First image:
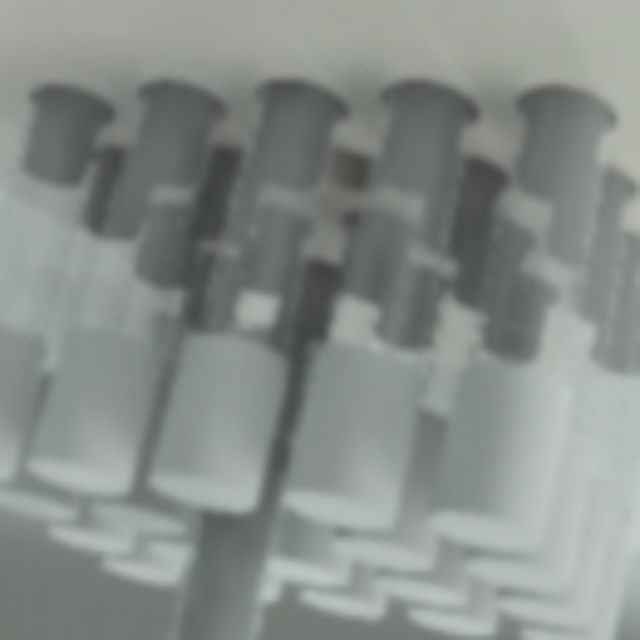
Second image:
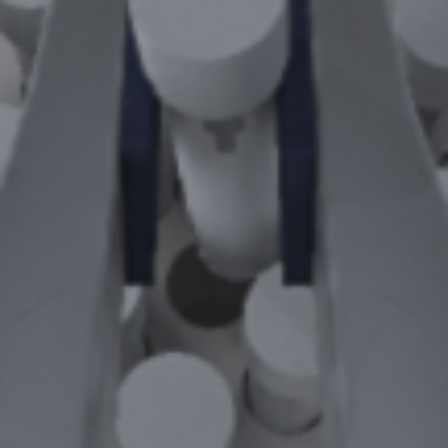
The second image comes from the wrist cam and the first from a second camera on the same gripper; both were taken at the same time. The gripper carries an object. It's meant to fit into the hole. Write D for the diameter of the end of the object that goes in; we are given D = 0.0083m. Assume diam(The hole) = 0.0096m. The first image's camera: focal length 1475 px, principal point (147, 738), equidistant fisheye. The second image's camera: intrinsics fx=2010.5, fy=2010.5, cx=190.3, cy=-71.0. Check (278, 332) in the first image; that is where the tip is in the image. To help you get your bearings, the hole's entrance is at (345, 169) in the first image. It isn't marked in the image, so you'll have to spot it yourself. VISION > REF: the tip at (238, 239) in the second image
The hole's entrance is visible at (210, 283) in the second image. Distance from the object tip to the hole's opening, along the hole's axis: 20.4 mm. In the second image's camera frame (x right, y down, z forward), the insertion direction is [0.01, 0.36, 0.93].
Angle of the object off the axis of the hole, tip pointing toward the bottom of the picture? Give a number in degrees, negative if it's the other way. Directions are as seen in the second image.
0
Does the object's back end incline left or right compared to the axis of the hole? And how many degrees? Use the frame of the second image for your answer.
left, 2°
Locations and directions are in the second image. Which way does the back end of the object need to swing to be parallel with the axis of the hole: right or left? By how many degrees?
right, 2°
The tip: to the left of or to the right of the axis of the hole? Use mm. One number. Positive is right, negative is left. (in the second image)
2.8
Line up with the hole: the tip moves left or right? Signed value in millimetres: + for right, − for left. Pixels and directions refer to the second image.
-2.8
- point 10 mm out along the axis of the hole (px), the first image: (326, 250)
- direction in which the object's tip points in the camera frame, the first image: [0.21, -0.98, 0.06]
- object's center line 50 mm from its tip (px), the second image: (220, 96)
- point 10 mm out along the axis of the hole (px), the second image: (210, 264)
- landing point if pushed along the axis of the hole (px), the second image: (237, 280)
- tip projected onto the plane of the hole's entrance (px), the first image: (320, 162)
